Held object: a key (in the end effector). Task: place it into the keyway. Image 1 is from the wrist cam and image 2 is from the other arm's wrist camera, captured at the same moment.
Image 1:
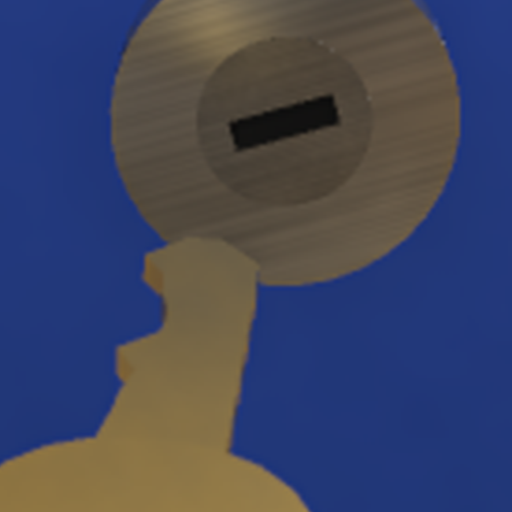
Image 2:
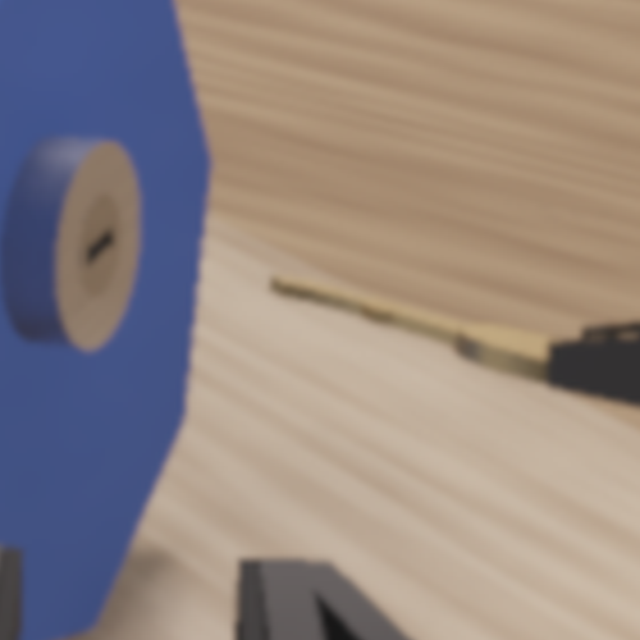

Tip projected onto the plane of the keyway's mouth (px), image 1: (212, 139)
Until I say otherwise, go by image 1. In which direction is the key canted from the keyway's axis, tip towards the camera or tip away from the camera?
Towards
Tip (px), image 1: (204, 251)
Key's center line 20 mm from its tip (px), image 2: (422, 325)
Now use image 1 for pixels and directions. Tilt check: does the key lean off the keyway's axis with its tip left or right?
Right
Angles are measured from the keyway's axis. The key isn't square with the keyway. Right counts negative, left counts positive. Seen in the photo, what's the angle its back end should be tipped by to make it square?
-5°
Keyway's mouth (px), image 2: (100, 245)
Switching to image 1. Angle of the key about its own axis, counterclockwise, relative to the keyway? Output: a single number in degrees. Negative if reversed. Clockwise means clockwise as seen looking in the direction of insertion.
-19
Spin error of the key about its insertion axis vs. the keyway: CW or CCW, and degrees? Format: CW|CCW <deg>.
CW 19
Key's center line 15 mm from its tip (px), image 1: (177, 367)
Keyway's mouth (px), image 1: (284, 122)
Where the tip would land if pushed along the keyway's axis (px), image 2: (82, 260)
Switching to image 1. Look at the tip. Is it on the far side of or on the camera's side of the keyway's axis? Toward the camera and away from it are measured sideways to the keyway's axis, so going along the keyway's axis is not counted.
Far side
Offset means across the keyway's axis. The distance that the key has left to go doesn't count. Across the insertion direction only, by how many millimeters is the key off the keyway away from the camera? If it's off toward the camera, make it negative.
+1.4 mm
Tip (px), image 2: (273, 282)
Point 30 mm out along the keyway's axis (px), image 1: (291, 253)
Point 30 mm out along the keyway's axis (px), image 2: (320, 270)
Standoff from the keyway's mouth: 25.9 mm
